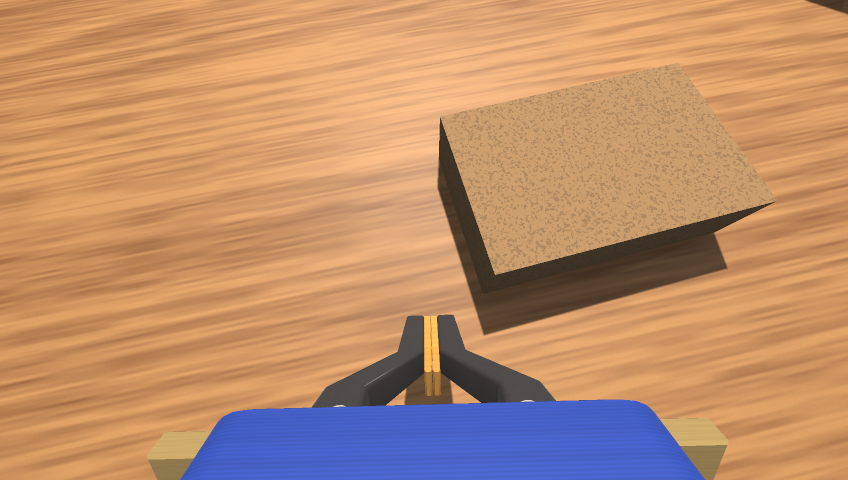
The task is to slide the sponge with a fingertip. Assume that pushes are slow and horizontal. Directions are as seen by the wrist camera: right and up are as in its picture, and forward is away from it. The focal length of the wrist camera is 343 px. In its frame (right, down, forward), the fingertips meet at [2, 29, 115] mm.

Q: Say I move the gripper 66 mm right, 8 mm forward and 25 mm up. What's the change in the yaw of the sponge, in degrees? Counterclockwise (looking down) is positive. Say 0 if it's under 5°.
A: 0

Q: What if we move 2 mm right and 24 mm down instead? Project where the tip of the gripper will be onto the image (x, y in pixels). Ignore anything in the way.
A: [436, 400]
